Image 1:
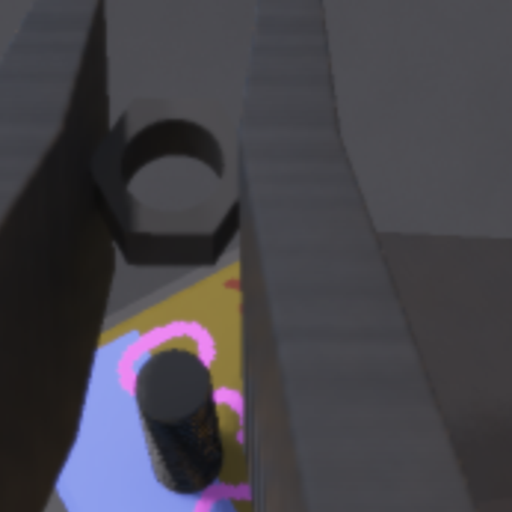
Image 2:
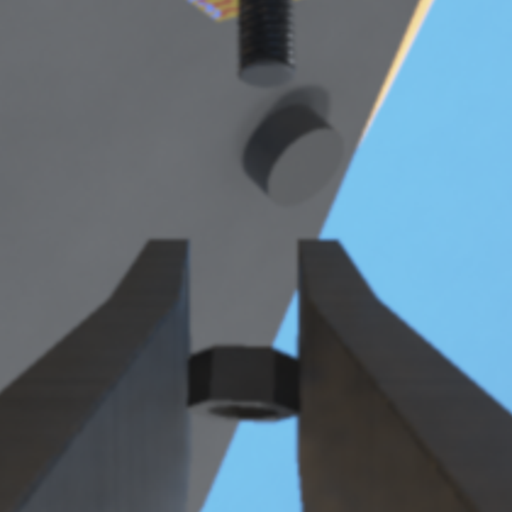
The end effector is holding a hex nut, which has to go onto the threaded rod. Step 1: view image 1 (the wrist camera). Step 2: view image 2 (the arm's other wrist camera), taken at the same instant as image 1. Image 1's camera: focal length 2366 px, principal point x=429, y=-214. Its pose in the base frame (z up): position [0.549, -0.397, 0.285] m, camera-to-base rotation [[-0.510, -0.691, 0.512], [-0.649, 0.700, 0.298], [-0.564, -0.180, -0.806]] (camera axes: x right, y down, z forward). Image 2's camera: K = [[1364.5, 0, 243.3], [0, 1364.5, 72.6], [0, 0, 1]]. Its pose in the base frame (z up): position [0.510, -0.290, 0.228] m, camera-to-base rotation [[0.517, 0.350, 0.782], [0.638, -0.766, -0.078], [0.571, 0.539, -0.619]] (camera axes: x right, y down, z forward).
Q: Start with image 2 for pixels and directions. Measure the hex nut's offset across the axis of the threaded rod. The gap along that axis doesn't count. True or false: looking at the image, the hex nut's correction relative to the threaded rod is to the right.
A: True
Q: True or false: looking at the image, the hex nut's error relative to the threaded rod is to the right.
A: False
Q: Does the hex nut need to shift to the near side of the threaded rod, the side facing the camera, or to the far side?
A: near
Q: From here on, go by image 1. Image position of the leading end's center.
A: x=174, y=200
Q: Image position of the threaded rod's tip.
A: x=172, y=384
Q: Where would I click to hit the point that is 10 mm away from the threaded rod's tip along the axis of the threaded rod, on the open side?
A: x=161, y=328
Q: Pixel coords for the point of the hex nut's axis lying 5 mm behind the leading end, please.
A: x=172, y=165
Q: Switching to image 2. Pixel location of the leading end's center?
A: x=245, y=356
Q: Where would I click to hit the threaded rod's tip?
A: x=266, y=76
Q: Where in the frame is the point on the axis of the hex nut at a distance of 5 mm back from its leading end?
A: x=242, y=411
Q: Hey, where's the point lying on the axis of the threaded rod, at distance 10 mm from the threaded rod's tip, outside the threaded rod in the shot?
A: x=268, y=169
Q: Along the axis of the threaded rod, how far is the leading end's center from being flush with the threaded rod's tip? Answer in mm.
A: 28 mm
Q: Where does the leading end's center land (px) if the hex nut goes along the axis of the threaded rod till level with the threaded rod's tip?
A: x=243, y=80
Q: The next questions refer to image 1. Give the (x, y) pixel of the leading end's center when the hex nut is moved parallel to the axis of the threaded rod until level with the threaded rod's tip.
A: x=204, y=371
